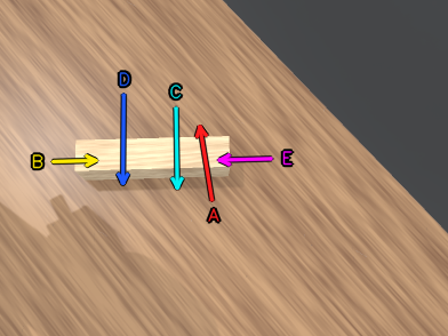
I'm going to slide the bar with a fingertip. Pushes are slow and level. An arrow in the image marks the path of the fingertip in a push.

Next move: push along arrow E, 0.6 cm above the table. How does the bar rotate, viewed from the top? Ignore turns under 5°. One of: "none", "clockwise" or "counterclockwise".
none
